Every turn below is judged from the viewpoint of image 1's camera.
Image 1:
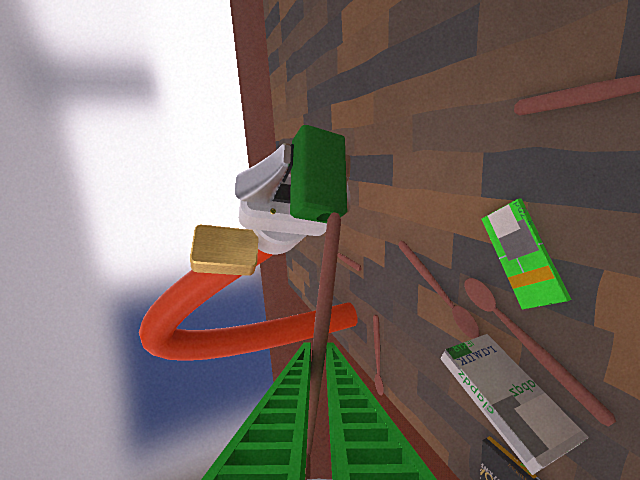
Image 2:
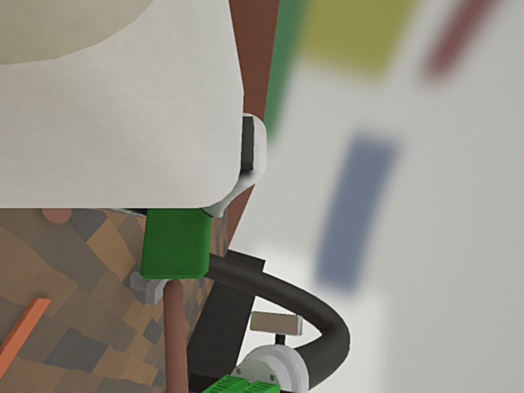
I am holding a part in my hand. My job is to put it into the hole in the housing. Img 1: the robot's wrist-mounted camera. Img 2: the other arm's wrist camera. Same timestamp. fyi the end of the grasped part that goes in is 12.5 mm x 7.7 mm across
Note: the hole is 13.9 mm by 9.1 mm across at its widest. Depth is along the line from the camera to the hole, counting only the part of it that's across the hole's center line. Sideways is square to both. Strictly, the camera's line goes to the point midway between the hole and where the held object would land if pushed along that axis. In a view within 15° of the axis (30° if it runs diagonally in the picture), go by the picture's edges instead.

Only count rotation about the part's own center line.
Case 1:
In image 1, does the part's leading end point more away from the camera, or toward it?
away

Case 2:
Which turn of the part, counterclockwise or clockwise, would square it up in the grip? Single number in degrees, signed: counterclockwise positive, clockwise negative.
3

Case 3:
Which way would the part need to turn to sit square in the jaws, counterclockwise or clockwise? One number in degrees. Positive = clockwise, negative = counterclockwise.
-3
